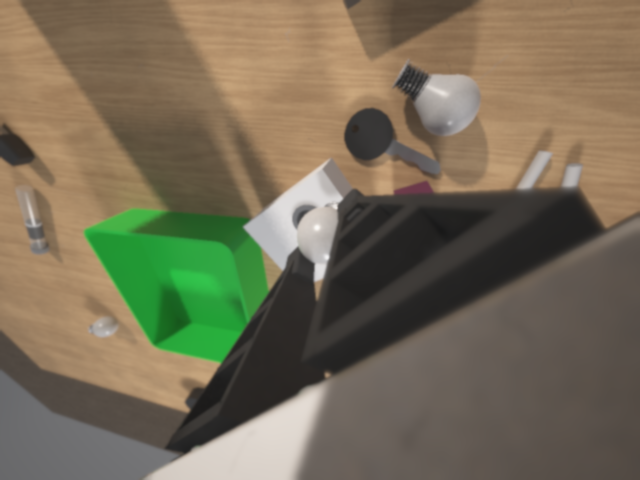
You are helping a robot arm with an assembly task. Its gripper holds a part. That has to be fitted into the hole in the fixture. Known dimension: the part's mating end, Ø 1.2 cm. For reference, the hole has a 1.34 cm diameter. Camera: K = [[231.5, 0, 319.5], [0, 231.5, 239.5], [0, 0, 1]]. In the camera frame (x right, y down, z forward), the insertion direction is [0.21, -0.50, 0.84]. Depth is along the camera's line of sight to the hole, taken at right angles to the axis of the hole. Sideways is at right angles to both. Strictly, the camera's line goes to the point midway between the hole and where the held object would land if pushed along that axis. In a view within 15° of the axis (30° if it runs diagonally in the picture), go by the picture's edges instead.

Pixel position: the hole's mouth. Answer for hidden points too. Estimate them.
(308, 221)
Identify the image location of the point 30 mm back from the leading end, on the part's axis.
(324, 240)
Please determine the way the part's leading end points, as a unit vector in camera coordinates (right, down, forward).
[0.18, -0.47, 0.86]
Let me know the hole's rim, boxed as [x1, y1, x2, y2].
[296, 210, 320, 232]
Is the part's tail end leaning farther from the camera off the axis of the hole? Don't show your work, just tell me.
No
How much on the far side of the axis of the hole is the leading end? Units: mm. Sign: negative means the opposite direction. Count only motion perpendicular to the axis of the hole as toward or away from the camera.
-14
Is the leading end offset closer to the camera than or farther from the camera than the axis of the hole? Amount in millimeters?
Closer, 14 mm
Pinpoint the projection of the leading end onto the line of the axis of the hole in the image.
(305, 225)
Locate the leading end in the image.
(334, 212)
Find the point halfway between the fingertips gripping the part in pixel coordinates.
(325, 231)
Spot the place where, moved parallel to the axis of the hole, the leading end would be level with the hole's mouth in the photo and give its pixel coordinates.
(335, 208)
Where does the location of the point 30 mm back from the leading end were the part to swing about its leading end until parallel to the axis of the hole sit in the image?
(321, 242)
